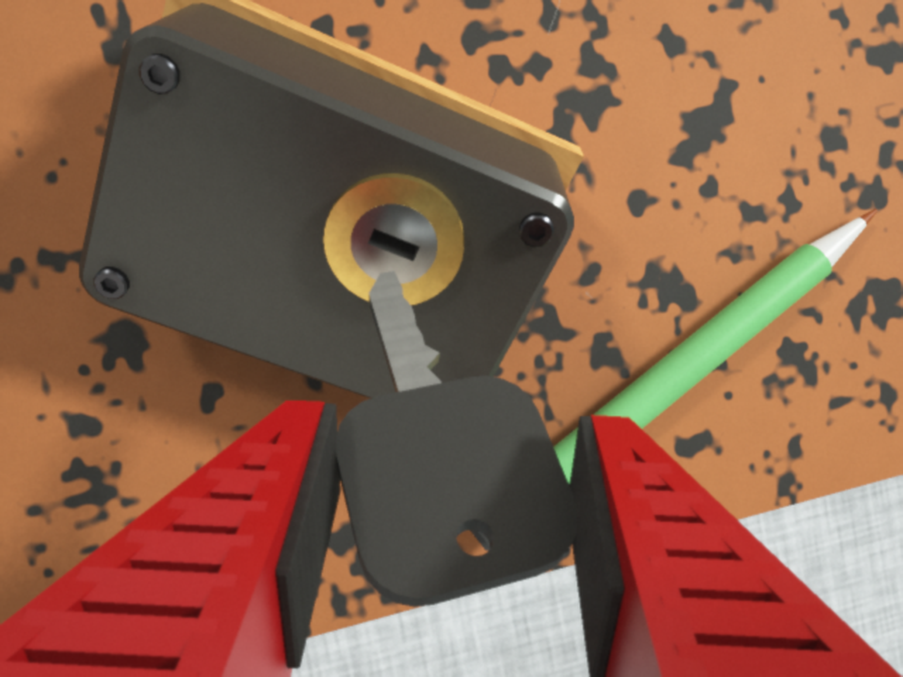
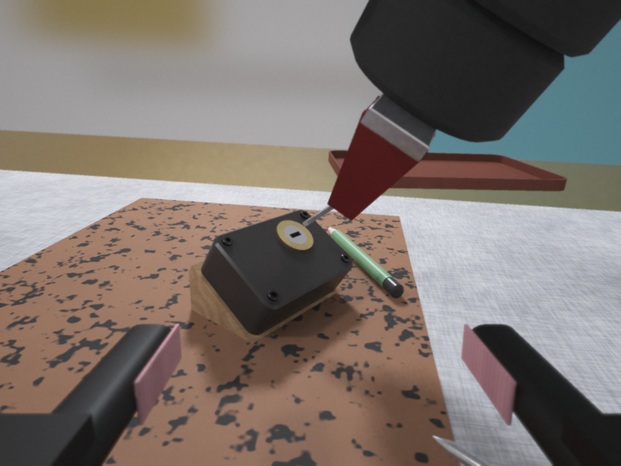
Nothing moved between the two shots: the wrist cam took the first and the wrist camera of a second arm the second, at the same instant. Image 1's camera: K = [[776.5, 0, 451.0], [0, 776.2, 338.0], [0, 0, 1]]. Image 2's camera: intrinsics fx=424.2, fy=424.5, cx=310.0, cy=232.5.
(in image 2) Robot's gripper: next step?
Tilt the grasped key's rear end 24° to the left and 18° toward the viewer, pivoting on its tip. Roll it 21° clockwise, as seen from its rear end. Shift the grasped key 0.9 mm to the left. Then slide it straight in.
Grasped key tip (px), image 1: (387, 276)
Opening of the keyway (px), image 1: (393, 245)
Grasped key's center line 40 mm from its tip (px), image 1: (479, 559)
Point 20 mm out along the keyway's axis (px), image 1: (381, 313)
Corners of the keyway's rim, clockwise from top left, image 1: (373, 228), (420, 246), (413, 261), (367, 243)
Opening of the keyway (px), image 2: (295, 234)
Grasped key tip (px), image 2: (303, 224)
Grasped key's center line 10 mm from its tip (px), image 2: (320, 213)
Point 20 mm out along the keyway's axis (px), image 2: (313, 206)
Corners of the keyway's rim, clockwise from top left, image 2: (289, 234), (298, 231), (301, 234), (292, 238)
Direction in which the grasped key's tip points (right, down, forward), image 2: [-0.81, 0.51, 0.27]
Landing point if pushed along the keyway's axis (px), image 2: (296, 236)
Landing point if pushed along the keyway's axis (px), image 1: (391, 250)
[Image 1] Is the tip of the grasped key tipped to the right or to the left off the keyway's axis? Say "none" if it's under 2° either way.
Left
